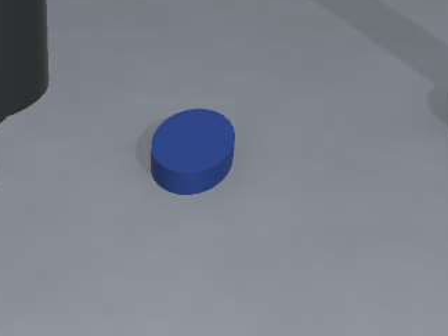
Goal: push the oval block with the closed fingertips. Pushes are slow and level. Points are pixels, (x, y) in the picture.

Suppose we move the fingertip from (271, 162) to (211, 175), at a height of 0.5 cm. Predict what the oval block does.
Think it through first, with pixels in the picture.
In the picture, it goes mostly left.
The center of mass is at (192, 149).
The push's line passes below the center of mass.
Pushing left, below the center of mass, turns it clockwise.
Answer: It slides, and turns clockwise by about 25° (seen from above).
